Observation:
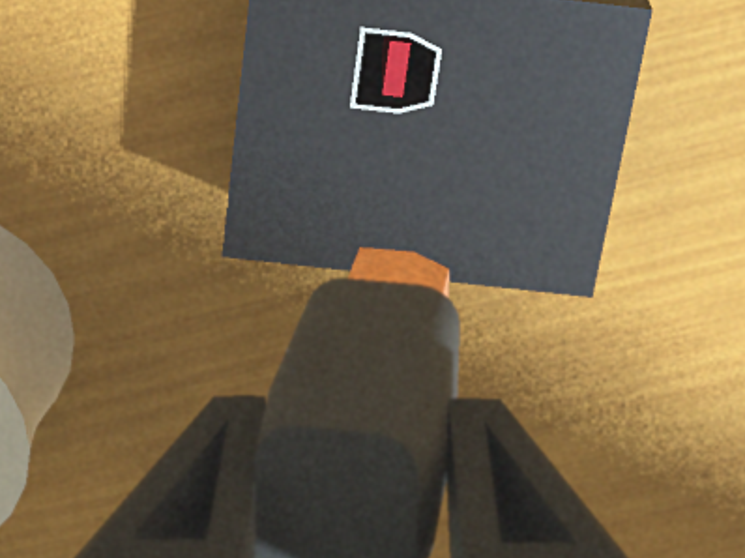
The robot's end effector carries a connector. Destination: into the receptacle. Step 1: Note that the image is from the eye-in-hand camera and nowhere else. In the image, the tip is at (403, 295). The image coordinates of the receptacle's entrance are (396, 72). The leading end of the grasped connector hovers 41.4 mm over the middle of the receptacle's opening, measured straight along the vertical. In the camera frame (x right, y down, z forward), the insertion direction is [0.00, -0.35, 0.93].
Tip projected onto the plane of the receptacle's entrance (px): (397, 72)

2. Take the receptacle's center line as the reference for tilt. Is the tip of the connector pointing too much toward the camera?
No

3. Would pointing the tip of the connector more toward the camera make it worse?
No

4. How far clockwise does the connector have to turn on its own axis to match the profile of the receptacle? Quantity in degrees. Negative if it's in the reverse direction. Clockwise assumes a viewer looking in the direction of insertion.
7

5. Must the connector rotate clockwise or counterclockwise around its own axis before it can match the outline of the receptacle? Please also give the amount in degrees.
7° clockwise
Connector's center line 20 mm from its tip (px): (365, 423)

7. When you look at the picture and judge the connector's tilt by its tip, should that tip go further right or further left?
The tip should go further left.
